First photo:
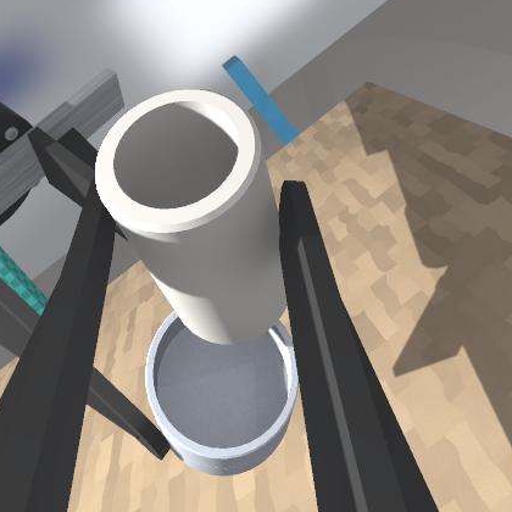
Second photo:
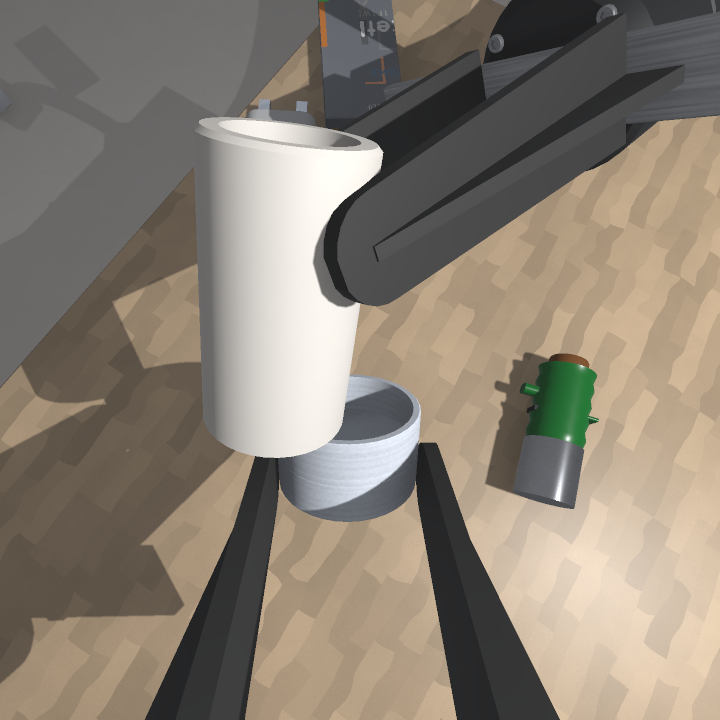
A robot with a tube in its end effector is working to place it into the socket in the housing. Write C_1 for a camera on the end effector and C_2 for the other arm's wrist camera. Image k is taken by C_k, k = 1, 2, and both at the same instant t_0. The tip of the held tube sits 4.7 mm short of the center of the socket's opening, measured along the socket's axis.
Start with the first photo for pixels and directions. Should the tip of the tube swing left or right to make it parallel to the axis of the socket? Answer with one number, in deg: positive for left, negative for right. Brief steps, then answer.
Tip at [231, 280]
50 mm back along its center line: [191, 188]
If it were straight, that would be at [231, 184]
The difference has a component of 40.0 px left
At about 4.51 px/mm, that's 40.0 / 4.51 = 8.9 mm
Its tail end leans asin(8.9 / 50) = 10° that way, so its tip points right
Answer: 10
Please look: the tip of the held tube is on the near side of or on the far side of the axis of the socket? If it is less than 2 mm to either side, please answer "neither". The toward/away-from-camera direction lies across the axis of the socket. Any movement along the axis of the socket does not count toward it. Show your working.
The first photo: tip at [231, 280], socket at [222, 367]
The second photo: tip at [275, 410], socket at [348, 404]
Let g be the gap along the axis, d the offset away from the first photo's camera, and s the offset to the right in the first photo
s ≈ 2.7 mm
In the first photo it looks 22.2 mm out along the axis: 0.28 g + 0.96 d - 0.03 s = 22.2
In the second photo it looks -1.5 mm out along the axis: 0.88 g - 0.31 d + 0.37 s = -1.5
Solving: g = 4.8 mm, d = 21.8 mm
Answer: far side
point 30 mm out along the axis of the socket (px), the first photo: [220, 326]
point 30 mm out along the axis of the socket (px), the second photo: [349, 301]
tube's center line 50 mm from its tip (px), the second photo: [286, 212]
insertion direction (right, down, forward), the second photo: [-0.02, 0.92, 0.40]
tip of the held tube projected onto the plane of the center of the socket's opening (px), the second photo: [276, 426]
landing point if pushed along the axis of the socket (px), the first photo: [231, 286]
